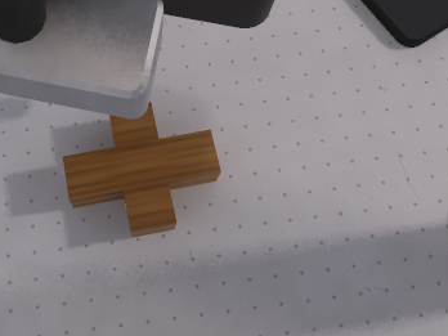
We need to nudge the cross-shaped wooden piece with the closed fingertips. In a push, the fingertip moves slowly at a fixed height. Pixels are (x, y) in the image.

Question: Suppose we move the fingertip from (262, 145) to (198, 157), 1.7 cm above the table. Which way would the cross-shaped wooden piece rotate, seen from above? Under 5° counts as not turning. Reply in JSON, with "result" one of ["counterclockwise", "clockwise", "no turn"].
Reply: {"result": "no turn"}

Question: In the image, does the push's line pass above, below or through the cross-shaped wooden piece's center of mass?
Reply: Through it

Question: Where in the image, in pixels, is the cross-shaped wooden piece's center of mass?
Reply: (141, 169)

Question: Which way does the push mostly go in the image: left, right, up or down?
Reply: left
